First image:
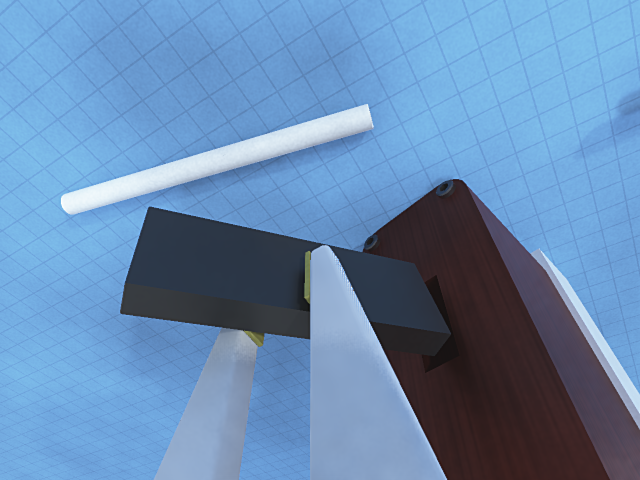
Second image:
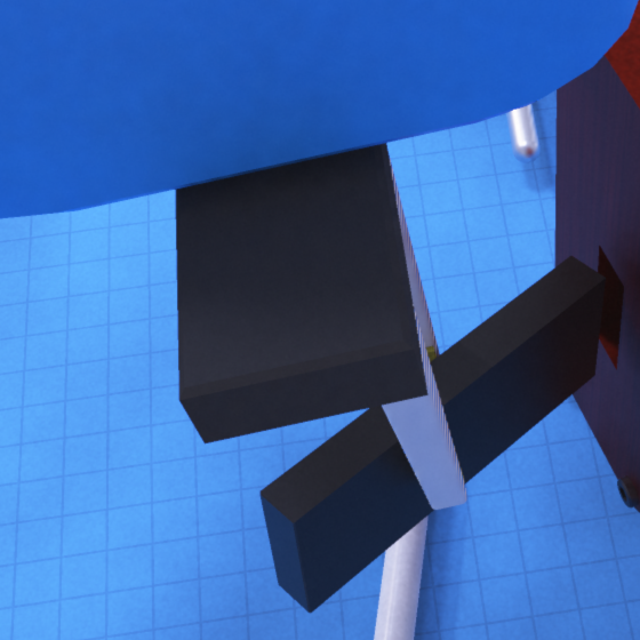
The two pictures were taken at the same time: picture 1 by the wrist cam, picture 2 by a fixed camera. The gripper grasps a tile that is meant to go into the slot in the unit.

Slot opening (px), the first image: x=431, y=320
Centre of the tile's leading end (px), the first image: x=424, y=306
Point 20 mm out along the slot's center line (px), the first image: x=373, y=273
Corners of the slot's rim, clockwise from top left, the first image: x=408, y=292, x=436, y=274, x=459, y=355, x=425, y=373
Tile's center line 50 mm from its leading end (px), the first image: x=200, y=266
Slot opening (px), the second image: x=608, y=309
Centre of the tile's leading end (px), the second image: x=584, y=316
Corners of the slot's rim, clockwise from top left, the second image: x=599, y=244, x=624, y=286, x=616, y=370, x=594, y=330
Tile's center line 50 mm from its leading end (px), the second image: x=348, y=504
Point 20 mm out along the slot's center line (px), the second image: x=491, y=354
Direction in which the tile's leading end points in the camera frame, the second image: [0.69, -0.54, 0.49]
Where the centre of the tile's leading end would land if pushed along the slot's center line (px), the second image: x=605, y=308
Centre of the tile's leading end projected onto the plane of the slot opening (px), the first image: x=434, y=314
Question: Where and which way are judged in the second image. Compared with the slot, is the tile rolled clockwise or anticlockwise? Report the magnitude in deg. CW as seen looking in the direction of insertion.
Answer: Anticlockwise, 7 degrees
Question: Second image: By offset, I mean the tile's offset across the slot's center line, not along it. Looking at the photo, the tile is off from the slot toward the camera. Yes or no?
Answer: No
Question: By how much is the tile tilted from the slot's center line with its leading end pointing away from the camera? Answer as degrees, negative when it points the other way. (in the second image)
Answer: 20
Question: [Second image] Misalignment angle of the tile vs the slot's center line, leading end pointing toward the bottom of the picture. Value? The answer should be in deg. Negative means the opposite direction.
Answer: -15
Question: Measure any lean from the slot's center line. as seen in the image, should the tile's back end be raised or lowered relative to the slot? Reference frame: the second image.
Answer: it should be raised.
